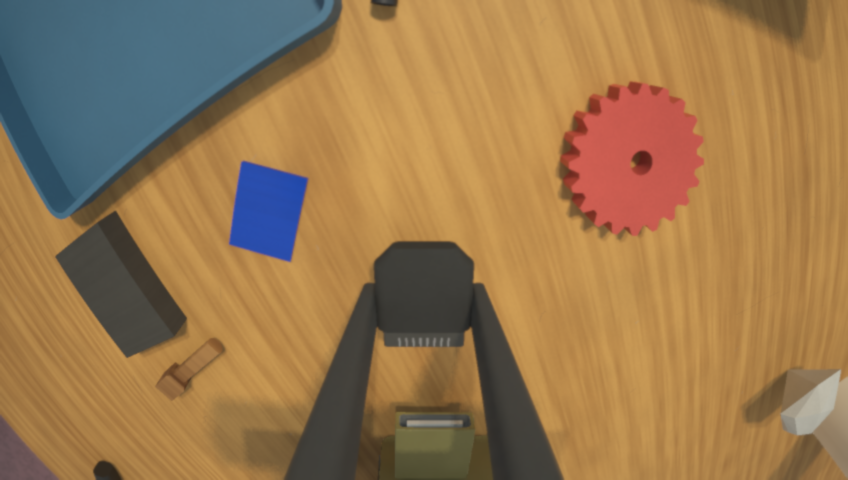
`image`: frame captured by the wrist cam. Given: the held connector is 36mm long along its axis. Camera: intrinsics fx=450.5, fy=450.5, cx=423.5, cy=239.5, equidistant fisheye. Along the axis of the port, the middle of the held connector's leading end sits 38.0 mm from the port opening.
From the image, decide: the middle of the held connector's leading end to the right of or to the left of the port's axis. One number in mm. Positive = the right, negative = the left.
-5.8
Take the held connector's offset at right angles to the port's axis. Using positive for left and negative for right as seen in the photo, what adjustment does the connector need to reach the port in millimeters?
-5.8 mm
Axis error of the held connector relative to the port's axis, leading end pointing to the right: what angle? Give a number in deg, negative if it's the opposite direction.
2
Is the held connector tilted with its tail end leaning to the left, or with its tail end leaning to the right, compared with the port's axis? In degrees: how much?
left, 2°
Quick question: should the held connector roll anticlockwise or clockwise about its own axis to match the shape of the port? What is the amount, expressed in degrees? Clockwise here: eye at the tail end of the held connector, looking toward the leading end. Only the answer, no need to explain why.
anticlockwise, 1°
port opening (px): (435, 420)
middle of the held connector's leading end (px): (424, 342)
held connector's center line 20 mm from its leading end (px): (424, 290)
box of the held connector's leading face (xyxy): [383, 336, 464, 347]
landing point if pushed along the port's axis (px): (420, 419)
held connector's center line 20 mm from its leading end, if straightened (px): (426, 290)
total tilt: 2°
